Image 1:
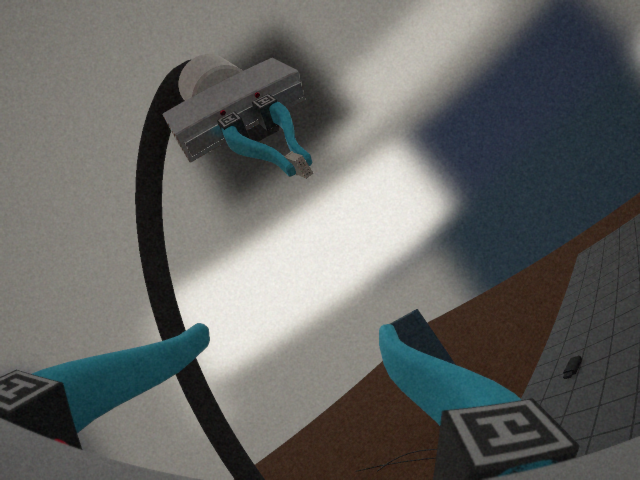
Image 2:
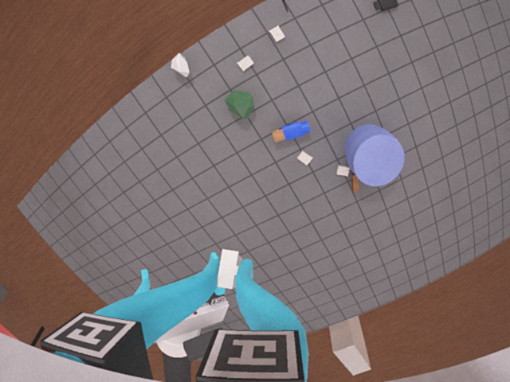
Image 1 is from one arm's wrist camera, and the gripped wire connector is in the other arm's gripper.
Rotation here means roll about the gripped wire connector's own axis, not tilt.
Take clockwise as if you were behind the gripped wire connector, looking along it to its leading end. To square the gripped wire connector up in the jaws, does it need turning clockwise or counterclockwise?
Counterclockwise
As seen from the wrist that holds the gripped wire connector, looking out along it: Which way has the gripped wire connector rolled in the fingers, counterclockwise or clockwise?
Clockwise
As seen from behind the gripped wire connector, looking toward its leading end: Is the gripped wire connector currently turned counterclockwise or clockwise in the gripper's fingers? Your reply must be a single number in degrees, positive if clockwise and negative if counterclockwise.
8.2
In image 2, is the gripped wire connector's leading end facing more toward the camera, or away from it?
Away
